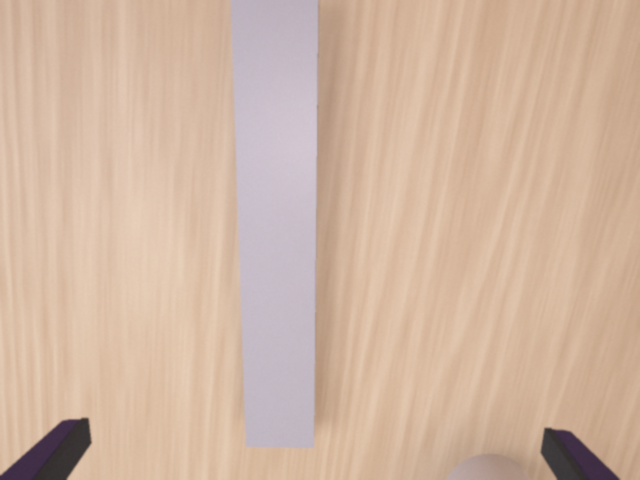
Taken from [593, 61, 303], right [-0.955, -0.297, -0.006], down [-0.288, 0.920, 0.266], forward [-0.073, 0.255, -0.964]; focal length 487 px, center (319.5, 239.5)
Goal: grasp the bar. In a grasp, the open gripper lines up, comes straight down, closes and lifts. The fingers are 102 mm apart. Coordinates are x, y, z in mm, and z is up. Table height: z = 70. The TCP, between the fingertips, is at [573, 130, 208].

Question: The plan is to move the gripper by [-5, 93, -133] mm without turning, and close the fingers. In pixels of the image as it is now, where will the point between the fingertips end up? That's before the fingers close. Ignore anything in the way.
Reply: [278, 417]

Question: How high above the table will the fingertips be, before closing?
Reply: 6 mm

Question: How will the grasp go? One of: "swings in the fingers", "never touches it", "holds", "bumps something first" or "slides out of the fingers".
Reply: holds
